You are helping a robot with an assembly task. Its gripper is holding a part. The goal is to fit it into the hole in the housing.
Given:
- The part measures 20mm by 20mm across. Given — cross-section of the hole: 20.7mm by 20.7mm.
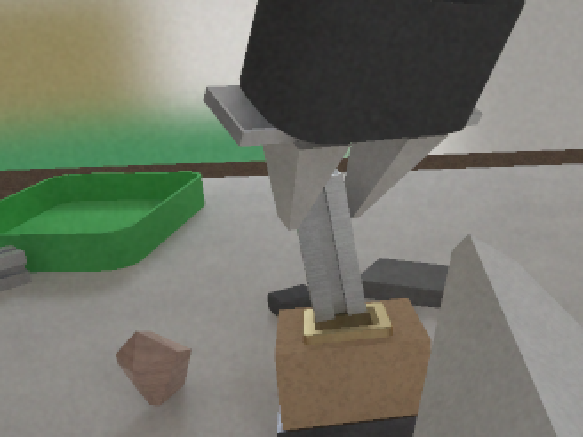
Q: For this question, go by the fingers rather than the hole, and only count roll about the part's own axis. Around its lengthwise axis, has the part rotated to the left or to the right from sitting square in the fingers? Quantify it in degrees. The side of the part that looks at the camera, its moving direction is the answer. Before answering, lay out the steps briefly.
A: Across its tip, its midline runs from (314, 315) to (363, 304)
Square in the fingers, that would run from (318, 318) to (358, 302)
So it's rolled about 31° to the left
=> left, 31 degrees
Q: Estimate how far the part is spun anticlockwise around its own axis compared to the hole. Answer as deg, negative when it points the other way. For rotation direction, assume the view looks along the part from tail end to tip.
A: 4
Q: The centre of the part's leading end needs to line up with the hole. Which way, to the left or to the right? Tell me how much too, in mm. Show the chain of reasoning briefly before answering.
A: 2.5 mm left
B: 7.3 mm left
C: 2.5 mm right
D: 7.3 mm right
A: Tip at (338, 309), hole at (345, 317)
Gap along the axis ≈ 1.2 mm
Pushed straight in, it lands at (339, 312)
Its miss has a component of 6.2 px to the left
Scale that way ≈ 2.53 px/mm
Offset = 6.2 / 2.53 = 2.5 mm
=> C
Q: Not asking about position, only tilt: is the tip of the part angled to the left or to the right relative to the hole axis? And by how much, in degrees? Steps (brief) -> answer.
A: Tip at (338, 309)
30 mm back along its center line: (325, 237)
If it were straight, that would be at (333, 236)
The difference has a component of 7.7 px to the left
At about 2.57 px/mm, that's 7.7 / 2.57 = 3.0 mm
Its tail end leans asin(3.0 / 30) = 6° that way, so its tip points to the right
=> right, 6 degrees
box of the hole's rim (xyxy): [318, 307, 374, 328]
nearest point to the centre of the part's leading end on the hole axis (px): (345, 314)
